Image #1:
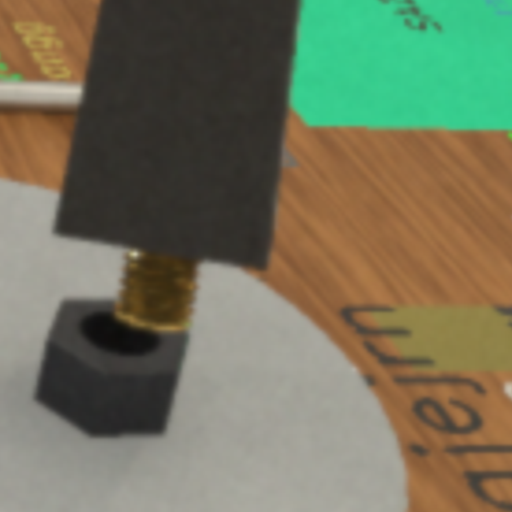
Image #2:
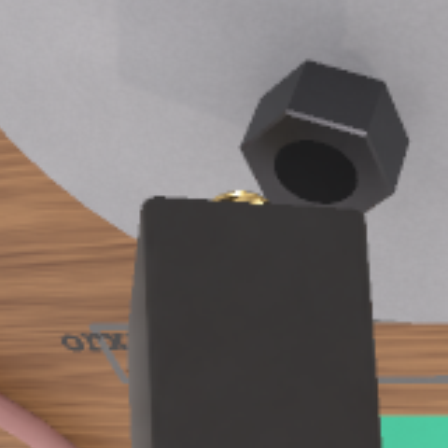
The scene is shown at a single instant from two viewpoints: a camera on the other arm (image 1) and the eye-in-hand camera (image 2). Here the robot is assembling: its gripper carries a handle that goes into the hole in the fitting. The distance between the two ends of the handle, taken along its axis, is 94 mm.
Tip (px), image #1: (152, 321)
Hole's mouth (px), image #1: (119, 333)
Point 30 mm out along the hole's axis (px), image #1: (167, 128)
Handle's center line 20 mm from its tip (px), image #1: (178, 163)
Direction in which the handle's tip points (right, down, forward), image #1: [-0.12, 0.98, 0.18]
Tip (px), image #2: (238, 217)
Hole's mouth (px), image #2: (315, 172)
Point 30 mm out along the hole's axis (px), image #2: (249, 358)
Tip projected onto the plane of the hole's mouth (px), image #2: (254, 177)
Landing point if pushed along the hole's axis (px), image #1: (140, 369)
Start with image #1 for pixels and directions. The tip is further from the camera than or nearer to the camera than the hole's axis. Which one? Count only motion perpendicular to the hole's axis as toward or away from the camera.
Nearer
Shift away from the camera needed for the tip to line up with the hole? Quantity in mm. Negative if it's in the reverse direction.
7.5
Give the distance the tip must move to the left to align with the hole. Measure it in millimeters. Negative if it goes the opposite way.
3.6
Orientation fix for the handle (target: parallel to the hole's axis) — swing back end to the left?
No
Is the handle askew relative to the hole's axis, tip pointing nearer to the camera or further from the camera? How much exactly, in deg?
18° nearer
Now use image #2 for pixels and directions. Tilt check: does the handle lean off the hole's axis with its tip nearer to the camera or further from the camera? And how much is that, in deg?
7° further
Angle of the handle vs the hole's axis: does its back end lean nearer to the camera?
Yes
